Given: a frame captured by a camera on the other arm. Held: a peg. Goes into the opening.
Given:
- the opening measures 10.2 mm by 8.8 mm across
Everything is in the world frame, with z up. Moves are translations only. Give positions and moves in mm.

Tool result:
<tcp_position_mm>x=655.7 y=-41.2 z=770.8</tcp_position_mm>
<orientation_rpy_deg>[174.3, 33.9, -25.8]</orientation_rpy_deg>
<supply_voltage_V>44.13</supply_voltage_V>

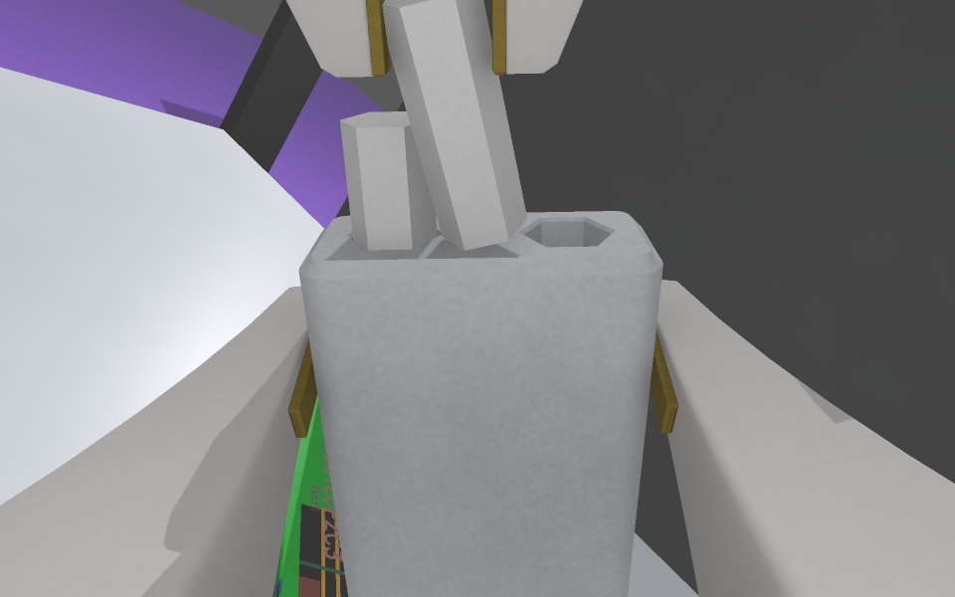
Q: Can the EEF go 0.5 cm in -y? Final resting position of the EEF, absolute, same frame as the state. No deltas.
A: x=655.7 y=-46.2 z=770.8
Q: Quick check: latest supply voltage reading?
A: 44.13 V
